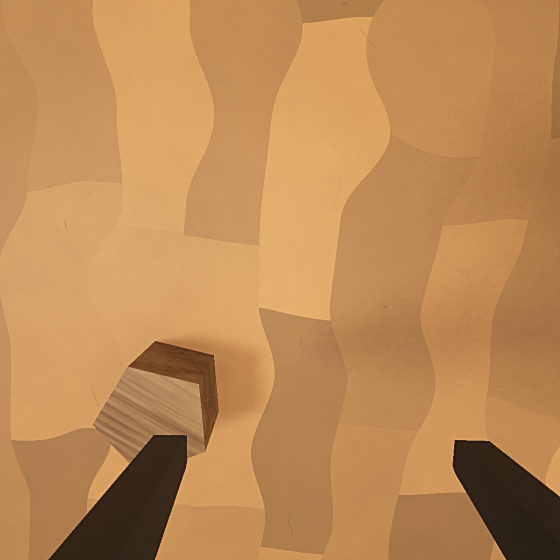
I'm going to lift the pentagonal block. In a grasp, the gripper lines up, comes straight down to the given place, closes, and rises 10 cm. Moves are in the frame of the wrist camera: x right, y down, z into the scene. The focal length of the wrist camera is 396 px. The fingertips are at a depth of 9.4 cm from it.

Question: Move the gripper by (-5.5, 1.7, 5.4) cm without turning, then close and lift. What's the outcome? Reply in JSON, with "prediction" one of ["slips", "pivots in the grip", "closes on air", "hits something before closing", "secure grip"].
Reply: {"prediction": "secure grip"}

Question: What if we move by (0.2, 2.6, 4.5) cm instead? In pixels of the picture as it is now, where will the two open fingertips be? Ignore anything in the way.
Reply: (222, 469) and (402, 472)

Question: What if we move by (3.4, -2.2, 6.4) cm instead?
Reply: (308, 324) and (466, 327)

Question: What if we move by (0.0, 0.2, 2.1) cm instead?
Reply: (203, 425) and (422, 428)

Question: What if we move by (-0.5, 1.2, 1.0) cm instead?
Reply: (176, 477) and (416, 481)
